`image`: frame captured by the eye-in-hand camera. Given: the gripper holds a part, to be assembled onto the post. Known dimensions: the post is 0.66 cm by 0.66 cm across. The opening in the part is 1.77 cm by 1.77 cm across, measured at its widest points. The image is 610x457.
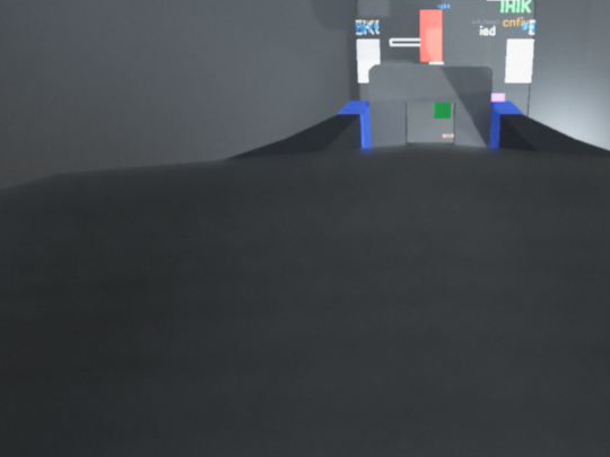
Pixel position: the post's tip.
x=442, y=110
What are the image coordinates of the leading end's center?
x=430, y=120
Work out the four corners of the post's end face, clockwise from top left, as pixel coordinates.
x=434, y=102, x=451, y=102, x=450, y=118, x=434, y=118
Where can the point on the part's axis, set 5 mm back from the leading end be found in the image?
x=430, y=124
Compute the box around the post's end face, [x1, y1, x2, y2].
[434, 102, 451, 118]
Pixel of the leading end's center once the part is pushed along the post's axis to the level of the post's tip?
x=430, y=116
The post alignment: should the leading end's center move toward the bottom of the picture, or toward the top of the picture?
up
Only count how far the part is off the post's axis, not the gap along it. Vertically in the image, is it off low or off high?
Low
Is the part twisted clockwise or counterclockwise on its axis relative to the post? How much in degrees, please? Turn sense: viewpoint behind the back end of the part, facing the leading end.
0 degrees
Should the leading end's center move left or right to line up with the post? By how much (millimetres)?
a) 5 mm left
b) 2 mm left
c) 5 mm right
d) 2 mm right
c
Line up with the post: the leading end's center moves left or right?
right
